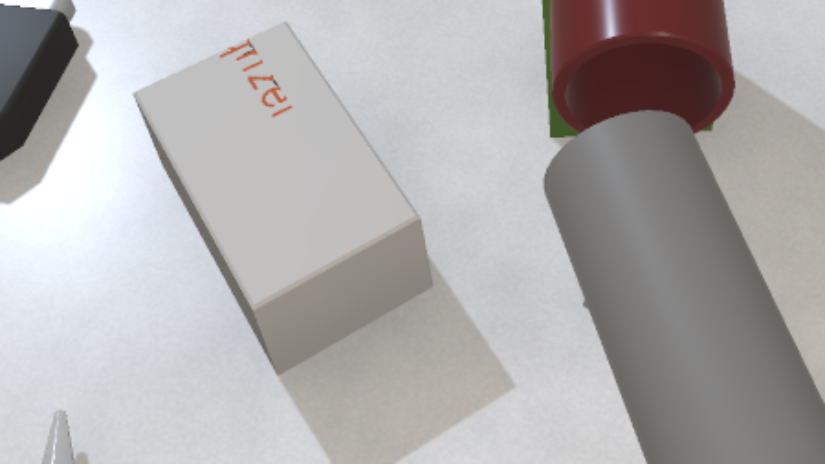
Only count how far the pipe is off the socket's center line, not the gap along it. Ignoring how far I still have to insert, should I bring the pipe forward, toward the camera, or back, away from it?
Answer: I should bring it back.

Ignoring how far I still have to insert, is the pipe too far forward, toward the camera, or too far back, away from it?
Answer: It's too far forward.

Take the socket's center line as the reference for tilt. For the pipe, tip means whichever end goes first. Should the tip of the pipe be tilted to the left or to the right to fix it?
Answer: The tip should be tilted to the right.

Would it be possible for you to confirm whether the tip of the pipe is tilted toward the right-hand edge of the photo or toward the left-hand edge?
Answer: It is tilted toward the left-hand edge.

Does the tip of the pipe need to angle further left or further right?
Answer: Further right

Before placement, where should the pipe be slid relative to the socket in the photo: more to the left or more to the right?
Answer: It should be slid more to the right.

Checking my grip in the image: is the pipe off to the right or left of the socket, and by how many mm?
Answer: Left, 4.7 mm

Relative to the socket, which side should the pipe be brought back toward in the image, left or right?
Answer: Right
